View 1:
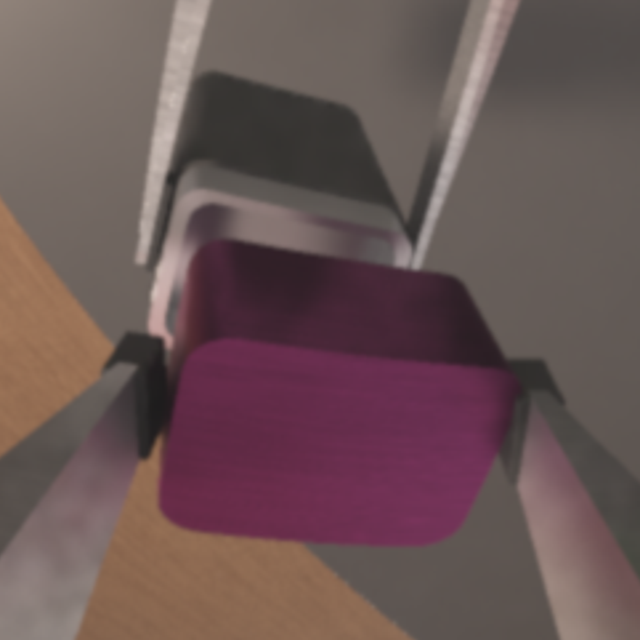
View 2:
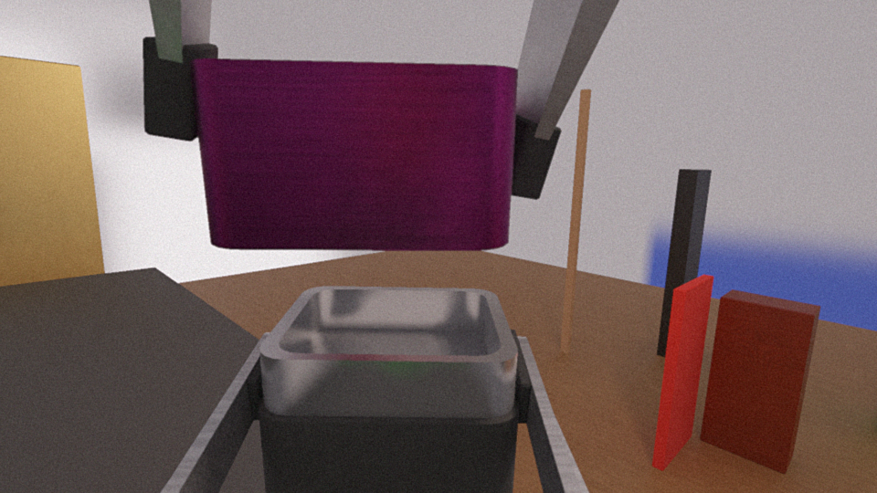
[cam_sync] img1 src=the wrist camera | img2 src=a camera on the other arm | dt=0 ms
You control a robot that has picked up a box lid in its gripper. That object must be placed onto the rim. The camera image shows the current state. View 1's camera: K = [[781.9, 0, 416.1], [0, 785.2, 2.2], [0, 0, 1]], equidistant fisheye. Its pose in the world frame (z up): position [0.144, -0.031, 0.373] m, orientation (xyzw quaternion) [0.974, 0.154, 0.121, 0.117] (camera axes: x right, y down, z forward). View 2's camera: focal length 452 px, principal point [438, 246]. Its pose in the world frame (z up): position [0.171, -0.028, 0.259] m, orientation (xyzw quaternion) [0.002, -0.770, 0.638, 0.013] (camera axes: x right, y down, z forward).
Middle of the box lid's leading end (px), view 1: [315, 352]
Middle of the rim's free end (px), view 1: [278, 293]
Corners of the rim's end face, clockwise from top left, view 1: [181, 182], [419, 235], [363, 382], [144, 342]
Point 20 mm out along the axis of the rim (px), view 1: [284, 342]
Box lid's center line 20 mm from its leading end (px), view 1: [327, 412]
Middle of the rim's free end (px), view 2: [395, 317]
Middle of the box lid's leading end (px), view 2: [370, 224]
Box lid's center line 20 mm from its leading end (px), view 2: [368, 139]
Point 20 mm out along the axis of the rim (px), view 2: [395, 242]
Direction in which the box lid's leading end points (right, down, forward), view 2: [-0.01, 0.97, 0.25]
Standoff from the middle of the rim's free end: 2.48 cm
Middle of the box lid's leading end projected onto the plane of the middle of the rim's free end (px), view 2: [372, 319]
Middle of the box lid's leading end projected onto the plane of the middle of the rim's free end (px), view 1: [303, 291]

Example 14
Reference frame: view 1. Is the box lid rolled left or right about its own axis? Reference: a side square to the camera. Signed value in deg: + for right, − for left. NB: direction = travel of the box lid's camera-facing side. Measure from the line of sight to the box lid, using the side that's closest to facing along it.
22

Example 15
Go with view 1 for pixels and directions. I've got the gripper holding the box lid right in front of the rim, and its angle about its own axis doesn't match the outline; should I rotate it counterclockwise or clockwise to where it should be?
Rotate it 2° clockwise.

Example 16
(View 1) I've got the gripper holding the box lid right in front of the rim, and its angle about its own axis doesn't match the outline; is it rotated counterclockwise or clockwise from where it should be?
It's rotated 2° counterclockwise from where it should be.

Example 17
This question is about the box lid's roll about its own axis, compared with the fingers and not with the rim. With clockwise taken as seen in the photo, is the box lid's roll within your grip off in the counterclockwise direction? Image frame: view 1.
No

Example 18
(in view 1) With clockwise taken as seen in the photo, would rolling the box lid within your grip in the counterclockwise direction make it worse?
No

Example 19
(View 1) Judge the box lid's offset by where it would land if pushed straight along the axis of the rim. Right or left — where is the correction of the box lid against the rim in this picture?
Left

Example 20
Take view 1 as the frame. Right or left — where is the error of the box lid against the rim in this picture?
Right
